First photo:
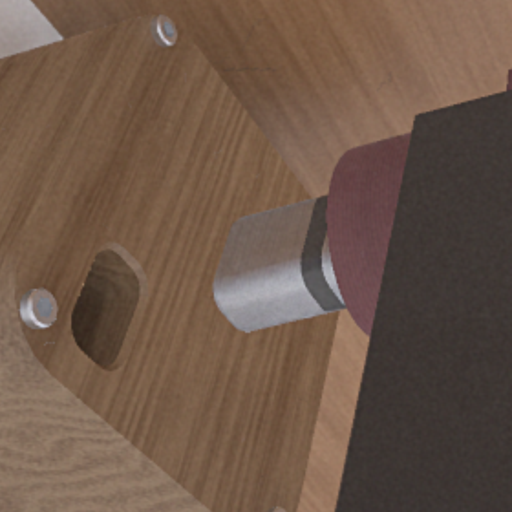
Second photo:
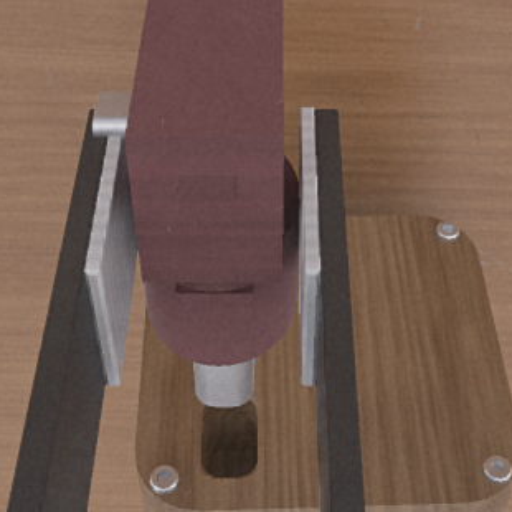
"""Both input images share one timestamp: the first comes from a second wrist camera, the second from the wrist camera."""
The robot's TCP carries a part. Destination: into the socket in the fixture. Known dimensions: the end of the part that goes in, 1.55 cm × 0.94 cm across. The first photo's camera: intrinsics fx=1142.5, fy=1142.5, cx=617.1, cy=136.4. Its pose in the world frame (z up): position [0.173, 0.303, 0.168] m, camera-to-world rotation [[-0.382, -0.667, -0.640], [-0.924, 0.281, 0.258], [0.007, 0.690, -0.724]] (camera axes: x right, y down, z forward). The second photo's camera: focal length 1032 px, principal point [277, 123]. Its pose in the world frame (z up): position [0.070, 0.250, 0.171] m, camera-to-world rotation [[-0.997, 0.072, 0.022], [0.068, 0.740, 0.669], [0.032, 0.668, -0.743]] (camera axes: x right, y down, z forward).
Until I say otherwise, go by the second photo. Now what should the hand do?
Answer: It's lined up and straight, so guide it straight in.

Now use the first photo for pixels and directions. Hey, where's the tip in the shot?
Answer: [240, 274]

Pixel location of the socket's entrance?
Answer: [111, 305]

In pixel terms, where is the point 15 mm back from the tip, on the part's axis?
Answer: [344, 248]

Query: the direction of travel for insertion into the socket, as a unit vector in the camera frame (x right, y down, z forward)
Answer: [-0.95, 0.24, 0.21]

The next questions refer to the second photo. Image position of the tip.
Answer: [225, 368]

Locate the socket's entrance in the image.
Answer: [229, 433]

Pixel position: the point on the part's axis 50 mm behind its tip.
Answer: [215, 139]

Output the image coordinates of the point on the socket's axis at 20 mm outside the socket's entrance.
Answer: [225, 366]

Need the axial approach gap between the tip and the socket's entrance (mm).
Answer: 19.7 mm

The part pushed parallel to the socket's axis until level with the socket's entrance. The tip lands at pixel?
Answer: [229, 433]

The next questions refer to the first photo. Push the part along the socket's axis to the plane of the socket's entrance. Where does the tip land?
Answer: [111, 305]
